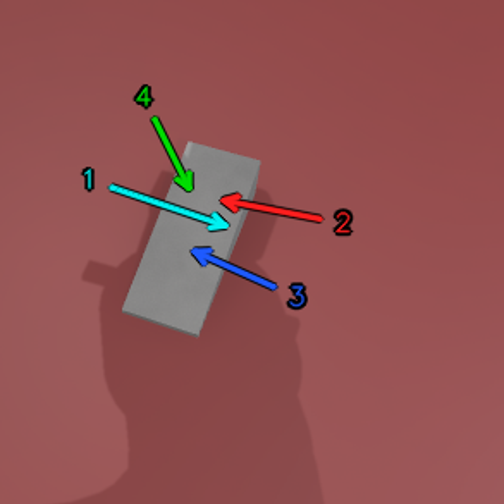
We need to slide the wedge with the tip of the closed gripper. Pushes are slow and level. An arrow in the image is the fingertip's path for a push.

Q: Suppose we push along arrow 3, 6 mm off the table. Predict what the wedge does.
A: It slides, and turns clockwise by about 20° (seen from above).
